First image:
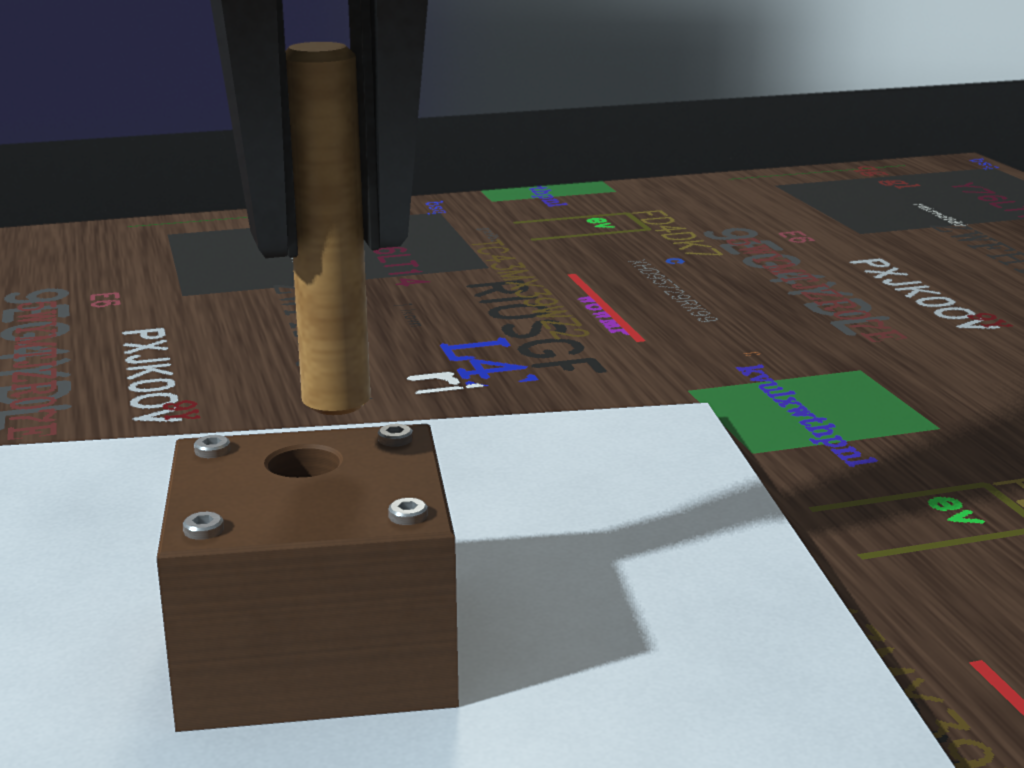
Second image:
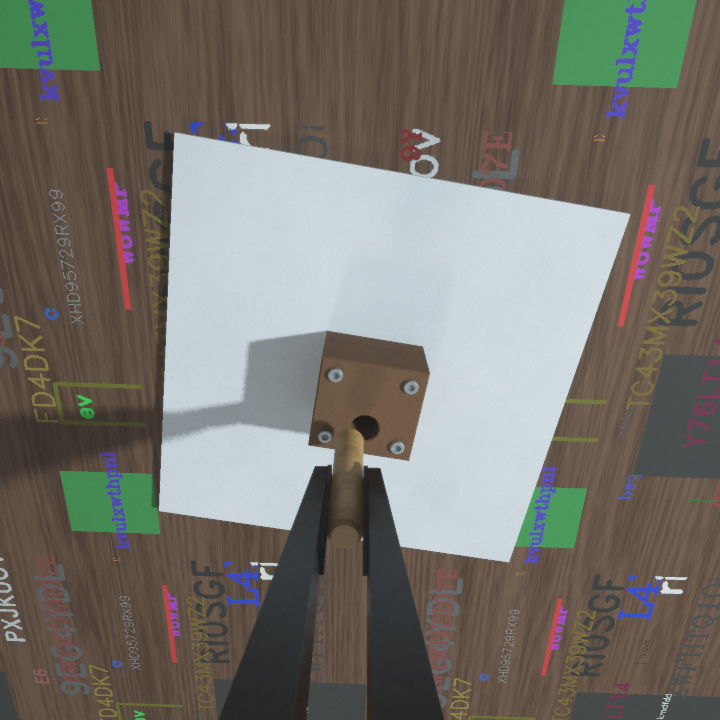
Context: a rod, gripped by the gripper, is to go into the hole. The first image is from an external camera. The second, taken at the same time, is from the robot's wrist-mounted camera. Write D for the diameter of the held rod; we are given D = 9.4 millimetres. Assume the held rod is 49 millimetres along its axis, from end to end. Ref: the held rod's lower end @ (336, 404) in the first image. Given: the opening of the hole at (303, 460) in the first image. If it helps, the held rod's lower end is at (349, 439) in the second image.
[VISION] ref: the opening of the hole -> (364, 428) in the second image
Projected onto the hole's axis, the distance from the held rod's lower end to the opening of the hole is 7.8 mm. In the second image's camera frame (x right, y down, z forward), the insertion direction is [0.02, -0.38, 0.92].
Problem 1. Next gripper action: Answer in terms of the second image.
Move the rod 5.0 mm to the right. Then guide it straight in.
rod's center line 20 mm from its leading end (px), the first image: (329, 266)
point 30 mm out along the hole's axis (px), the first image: (290, 254)
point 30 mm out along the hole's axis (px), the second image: (364, 477)
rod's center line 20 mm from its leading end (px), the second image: (347, 472)
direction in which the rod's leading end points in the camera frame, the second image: [0.02, -0.38, 0.92]
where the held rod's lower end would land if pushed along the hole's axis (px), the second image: (350, 427)
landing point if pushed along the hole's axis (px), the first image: (339, 456)
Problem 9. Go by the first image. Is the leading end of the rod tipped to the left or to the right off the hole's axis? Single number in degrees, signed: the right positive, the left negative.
0
